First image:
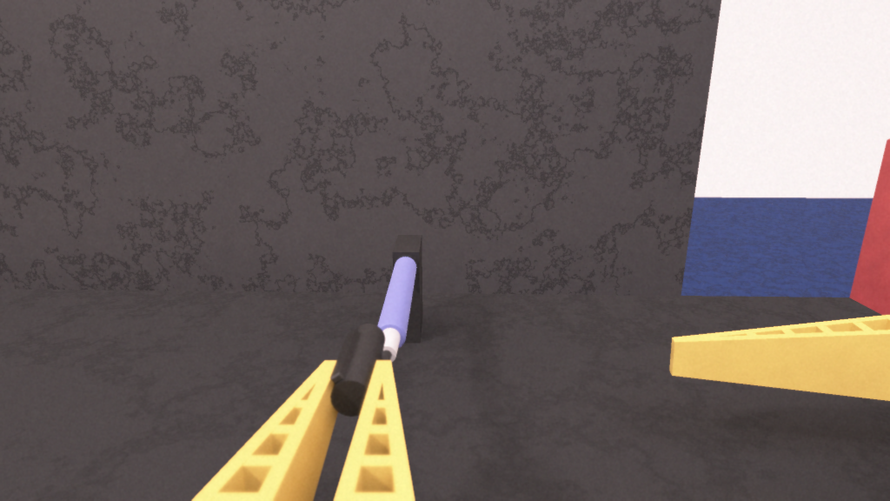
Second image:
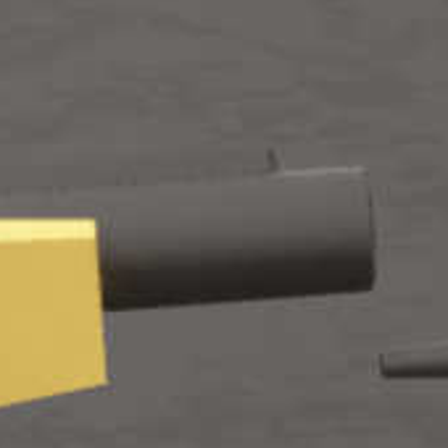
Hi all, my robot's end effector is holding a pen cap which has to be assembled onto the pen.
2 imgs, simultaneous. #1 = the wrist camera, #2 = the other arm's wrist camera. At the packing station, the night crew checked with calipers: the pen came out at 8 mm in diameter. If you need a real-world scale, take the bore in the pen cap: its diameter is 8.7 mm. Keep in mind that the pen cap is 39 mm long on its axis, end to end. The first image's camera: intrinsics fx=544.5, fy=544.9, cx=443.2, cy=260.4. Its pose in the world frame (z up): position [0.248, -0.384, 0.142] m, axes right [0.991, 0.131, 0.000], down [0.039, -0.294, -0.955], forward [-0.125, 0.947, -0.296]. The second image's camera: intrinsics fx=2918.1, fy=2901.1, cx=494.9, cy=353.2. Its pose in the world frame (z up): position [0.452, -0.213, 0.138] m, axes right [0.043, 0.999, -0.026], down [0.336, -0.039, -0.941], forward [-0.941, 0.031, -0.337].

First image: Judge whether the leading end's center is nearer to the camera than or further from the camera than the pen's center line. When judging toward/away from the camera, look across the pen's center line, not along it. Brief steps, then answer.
The first image: leading end at [369, 338], pen at [383, 368]
The second image: leading end at [367, 228], pen at [381, 365]
Let g be the gap along the axis, d the offset away from the first image's camera, and s the offset to the right in the first image
s ≈ -7.5 mm
In the first image it looks -8.9 mm out along the axis: 0.48 g + 0.87 d + 0.03 s = -8.9
In the second image it looks 0.2 mm out along the axis: 0.99 g + 0.07 d - 0.09 s = 0.2
Solving: g = 0.2 mm, d = -10.1 mm
So: Nearer

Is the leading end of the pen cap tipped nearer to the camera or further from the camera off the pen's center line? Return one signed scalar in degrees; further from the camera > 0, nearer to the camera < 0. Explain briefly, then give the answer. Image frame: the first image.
If it were straight, the pen cap would be seen about 26° from end-on
It's seen about 26° from end-on
Its tail end leans 26 - 26 = 0°
So: 0
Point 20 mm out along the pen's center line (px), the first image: [377, 398]
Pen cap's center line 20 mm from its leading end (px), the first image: [360, 365]
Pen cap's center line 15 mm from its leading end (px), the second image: [201, 241]
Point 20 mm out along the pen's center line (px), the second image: [159, 384]
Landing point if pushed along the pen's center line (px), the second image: [369, 228]
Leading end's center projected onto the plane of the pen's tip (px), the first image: [369, 338]

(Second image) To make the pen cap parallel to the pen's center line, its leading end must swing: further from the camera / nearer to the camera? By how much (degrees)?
0°
